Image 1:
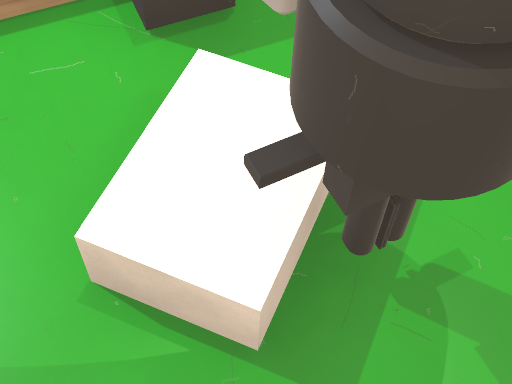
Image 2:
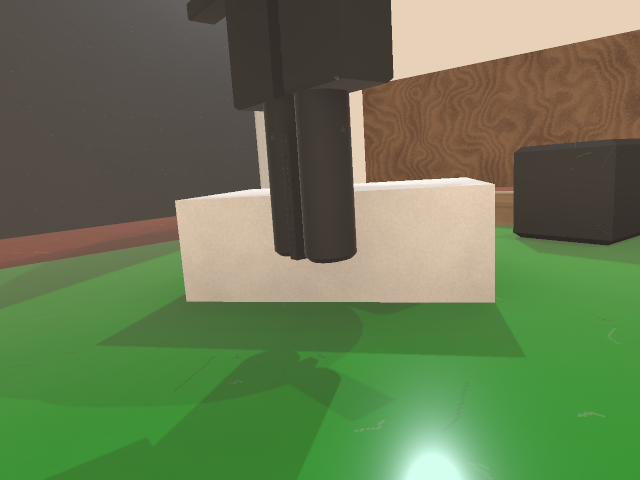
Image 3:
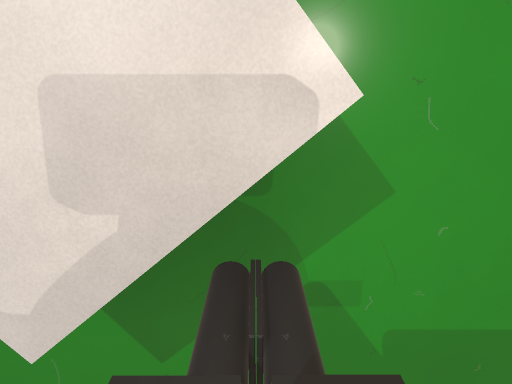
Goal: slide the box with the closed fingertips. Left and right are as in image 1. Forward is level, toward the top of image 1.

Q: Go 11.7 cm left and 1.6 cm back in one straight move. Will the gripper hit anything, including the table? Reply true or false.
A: true
